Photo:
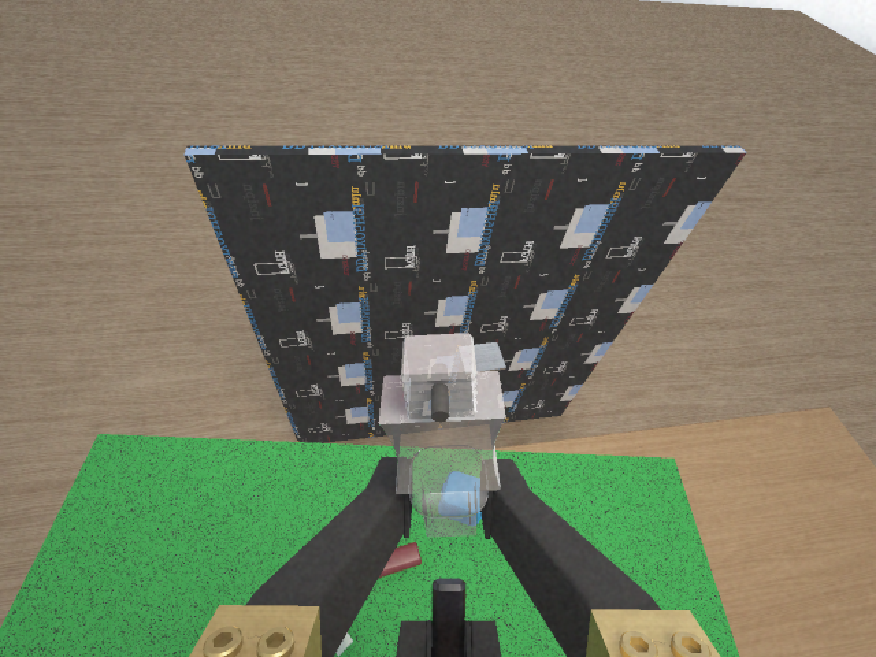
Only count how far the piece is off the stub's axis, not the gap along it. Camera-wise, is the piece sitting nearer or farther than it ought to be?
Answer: nearer
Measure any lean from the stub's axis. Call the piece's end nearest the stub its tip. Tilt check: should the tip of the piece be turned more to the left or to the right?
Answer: left
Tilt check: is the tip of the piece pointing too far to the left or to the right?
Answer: right
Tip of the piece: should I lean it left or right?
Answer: Left.
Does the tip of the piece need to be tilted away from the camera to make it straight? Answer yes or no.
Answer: no
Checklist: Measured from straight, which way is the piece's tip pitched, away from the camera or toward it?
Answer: The tip is pitched 30° away from the camera.
